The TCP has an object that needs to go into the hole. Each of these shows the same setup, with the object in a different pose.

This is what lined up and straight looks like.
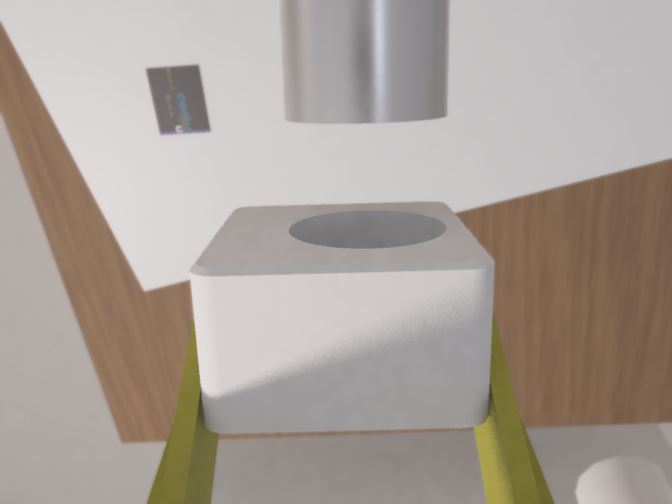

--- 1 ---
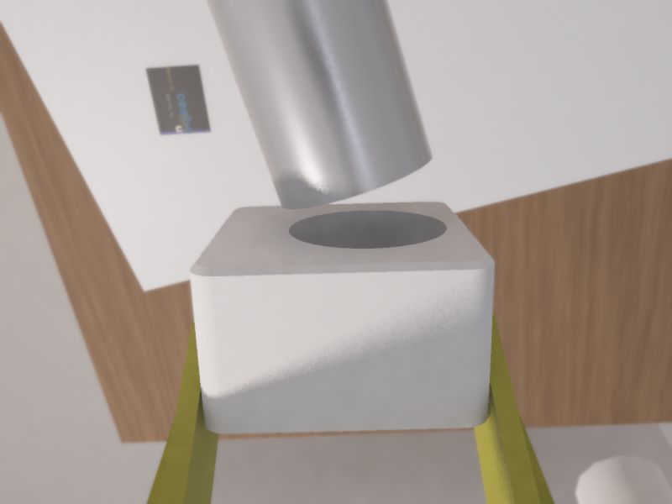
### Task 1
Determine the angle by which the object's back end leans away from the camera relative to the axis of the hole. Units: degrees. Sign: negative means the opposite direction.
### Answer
-1

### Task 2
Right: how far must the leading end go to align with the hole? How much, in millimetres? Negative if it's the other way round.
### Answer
+2.0

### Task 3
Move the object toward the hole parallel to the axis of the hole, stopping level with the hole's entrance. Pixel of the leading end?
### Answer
(356, 227)

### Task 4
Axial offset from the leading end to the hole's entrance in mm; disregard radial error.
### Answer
9.5 mm

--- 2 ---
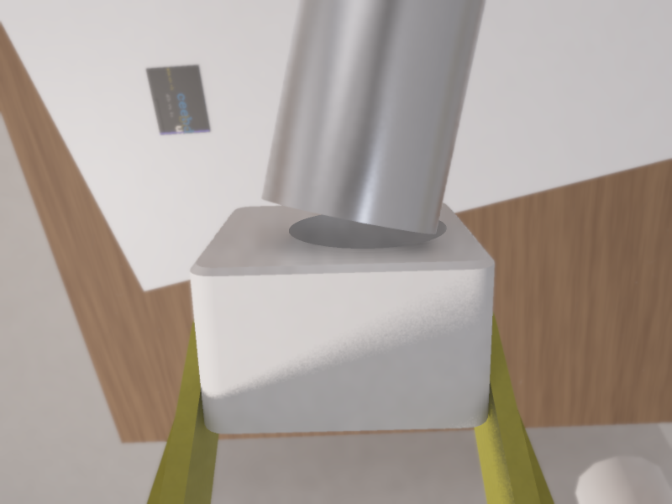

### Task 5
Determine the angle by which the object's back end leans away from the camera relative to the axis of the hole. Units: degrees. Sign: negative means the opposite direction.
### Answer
+11

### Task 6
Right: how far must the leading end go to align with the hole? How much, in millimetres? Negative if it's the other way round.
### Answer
+3.4

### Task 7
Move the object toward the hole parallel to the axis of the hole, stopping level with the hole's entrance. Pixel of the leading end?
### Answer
(349, 247)

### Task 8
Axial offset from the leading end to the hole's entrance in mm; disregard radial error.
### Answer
5.7 mm

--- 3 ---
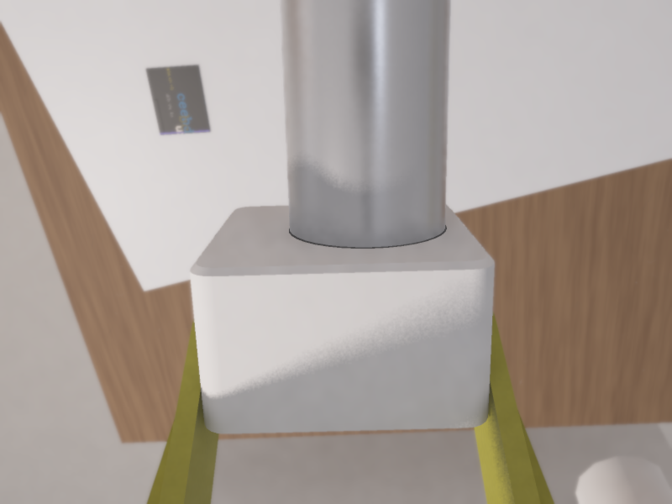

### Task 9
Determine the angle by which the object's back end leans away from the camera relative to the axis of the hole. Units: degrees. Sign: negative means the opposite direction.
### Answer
0

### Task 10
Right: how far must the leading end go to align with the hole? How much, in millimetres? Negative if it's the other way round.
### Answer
+0.1

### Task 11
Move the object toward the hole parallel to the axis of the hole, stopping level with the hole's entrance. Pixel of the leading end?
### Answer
(366, 227)

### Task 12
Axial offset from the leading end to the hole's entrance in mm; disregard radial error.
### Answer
0.3 mm

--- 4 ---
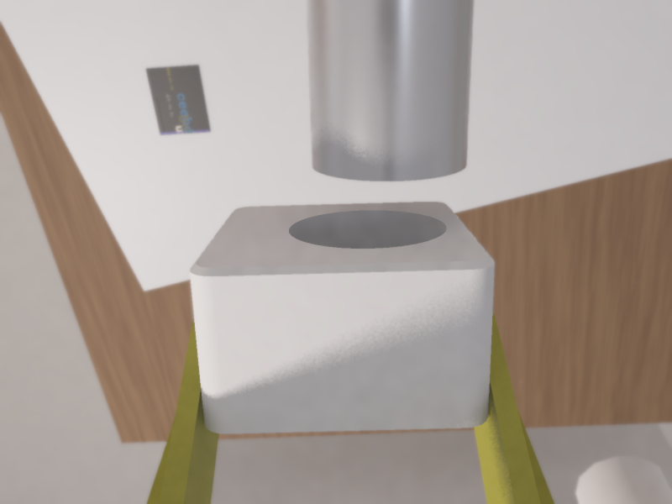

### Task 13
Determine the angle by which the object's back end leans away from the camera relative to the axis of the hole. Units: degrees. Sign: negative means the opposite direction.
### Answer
-4

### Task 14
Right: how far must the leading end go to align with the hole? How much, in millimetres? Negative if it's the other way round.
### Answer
-4.3

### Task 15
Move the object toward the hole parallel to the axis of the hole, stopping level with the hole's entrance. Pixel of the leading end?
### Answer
(388, 221)

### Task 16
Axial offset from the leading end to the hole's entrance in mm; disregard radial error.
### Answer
11.7 mm

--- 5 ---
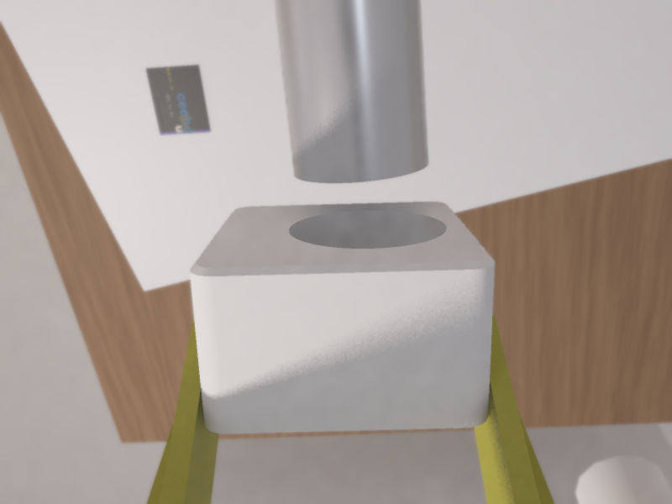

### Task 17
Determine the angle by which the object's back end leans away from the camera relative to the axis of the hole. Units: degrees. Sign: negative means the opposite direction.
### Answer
-3

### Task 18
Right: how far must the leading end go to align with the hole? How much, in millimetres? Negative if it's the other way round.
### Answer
+1.1

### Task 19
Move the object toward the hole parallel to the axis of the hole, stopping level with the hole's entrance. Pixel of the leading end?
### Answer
(361, 205)

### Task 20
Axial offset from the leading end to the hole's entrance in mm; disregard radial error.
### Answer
8.6 mm

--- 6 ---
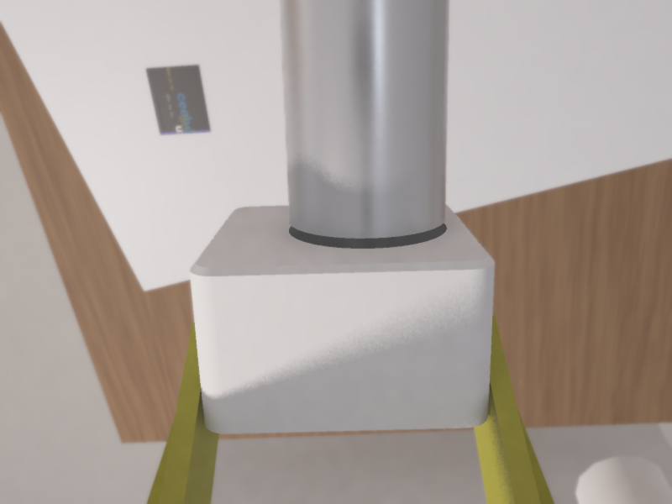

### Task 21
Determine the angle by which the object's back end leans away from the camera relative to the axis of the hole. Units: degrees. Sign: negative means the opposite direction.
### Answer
0

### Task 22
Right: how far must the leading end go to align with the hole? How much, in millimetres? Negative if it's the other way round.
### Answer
+0.1

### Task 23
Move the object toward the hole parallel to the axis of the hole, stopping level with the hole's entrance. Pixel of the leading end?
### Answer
(366, 227)

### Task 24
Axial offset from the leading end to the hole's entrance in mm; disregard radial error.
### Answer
1.8 mm

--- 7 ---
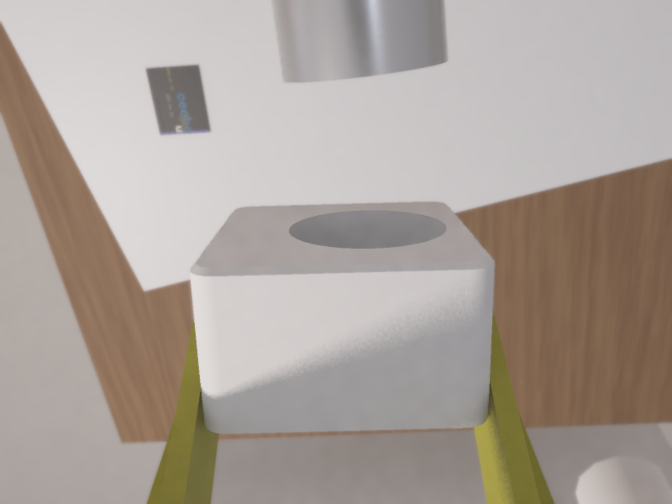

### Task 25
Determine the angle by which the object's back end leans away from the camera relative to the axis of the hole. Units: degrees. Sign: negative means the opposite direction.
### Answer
-4

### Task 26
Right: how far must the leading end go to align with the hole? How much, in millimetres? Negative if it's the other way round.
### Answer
0.0

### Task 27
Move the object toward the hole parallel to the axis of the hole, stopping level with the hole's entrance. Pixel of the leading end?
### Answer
(367, 227)

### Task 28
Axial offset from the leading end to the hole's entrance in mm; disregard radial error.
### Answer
29.4 mm
